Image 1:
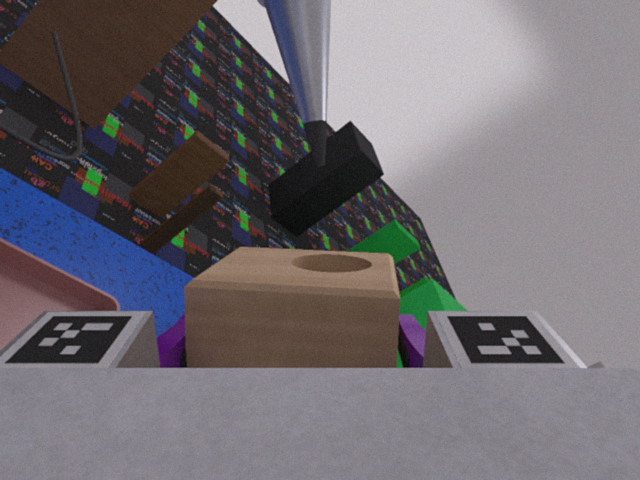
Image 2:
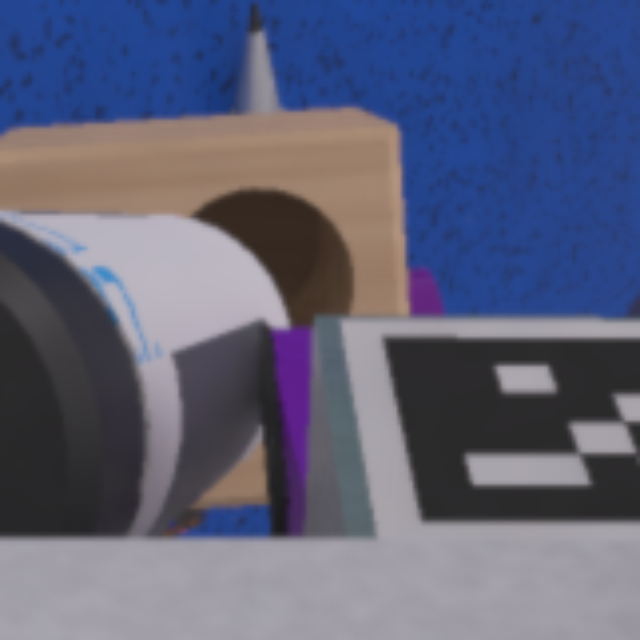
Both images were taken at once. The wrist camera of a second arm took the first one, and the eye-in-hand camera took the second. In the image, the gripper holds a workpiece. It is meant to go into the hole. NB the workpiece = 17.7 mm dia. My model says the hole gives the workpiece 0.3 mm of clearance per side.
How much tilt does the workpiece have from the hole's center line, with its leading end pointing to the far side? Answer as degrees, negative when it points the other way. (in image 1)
-7
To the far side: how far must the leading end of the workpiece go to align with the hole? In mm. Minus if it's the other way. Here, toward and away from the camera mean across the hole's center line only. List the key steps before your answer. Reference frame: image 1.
Leading end at [320, 165], hole at [331, 262]
Gap along the axis ≈ 21.4 mm
Pushed straight in, it lands at [318, 262]
Its miss has a component of 0.1 px to the far side
Scale that way ≈ 0.99 px/mm
Offset = 0.1 / 0.99 = 0.1 mm
=> -0.1
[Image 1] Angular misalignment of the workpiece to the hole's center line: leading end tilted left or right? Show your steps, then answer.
Leading end at [320, 165]
30 mm back along its center line: [301, 27]
If it were straight, that would be at [324, 19]
The difference has a component of 22.9 px left
At about 4.73 px/mm, that's 22.9 / 4.73 = 4.8 mm
Its back end leans asin(4.8 / 30) = 9° that way, so its leading end points right
=> Right
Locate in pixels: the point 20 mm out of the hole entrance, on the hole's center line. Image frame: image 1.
[333, 172]
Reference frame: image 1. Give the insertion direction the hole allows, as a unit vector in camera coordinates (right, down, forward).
[-0.02, 0.99, 0.16]
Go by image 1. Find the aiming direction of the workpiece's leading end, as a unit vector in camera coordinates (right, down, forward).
[0.14, 0.99, 0.03]
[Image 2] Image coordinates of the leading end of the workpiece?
[237, 322]
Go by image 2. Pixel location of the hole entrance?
[258, 283]
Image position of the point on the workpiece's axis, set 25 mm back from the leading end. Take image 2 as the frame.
[187, 340]
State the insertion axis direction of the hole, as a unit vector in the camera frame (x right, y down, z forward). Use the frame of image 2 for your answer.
[-0.01, -0.02, 1.00]
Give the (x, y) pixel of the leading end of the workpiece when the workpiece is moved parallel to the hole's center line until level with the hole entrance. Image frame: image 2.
[228, 287]
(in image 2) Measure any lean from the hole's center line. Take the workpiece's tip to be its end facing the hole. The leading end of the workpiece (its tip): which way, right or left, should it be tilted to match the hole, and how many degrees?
Left, 10°
